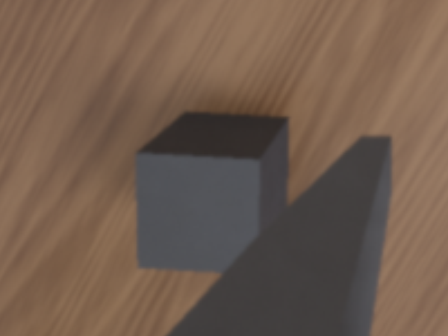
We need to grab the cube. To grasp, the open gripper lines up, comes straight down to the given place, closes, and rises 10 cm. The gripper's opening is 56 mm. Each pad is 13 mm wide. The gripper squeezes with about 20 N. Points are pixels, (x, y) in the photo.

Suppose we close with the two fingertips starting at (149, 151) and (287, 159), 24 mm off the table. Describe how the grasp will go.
It's held firmly, and lifts cleanly.
